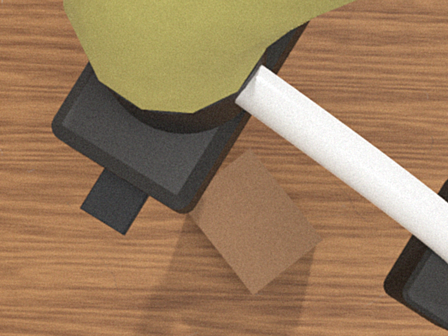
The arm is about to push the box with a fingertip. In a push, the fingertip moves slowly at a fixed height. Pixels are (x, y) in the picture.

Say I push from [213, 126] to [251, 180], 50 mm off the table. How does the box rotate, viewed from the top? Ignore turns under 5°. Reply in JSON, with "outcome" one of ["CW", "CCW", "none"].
{"outcome": "CW"}
